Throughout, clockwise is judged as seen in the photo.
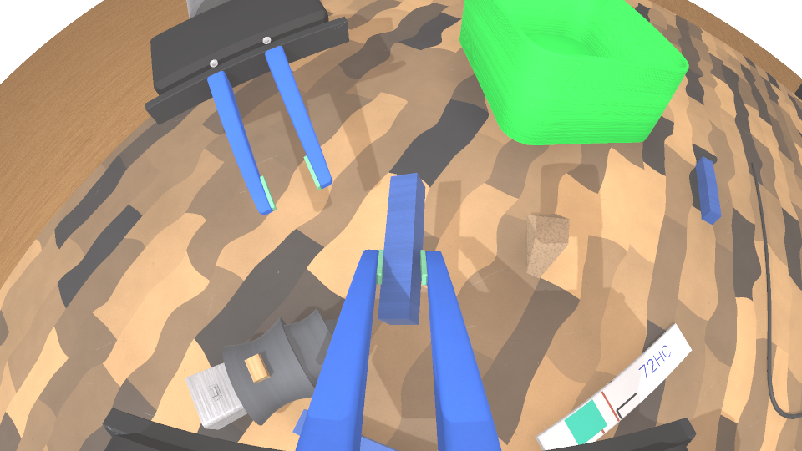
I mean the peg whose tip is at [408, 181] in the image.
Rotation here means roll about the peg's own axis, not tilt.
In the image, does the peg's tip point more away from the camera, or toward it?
Away
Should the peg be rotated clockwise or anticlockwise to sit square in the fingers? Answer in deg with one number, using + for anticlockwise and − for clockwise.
-20
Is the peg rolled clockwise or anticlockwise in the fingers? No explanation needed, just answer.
Anticlockwise
